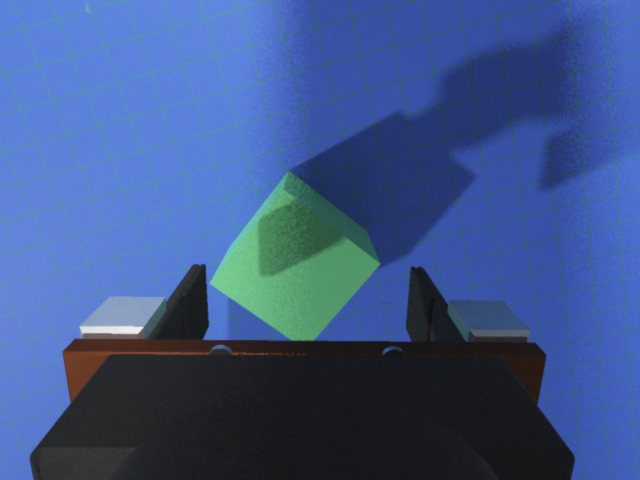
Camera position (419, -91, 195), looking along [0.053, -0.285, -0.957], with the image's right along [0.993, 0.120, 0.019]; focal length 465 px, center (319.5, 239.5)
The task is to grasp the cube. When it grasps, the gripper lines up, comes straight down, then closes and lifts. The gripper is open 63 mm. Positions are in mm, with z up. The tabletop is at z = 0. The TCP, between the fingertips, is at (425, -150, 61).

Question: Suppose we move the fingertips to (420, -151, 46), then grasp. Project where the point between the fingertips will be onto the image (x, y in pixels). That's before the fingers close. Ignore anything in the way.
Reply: (292, 281)

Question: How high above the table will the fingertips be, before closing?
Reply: 46 mm

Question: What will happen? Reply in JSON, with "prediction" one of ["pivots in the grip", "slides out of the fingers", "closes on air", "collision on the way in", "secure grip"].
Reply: {"prediction": "closes on air"}
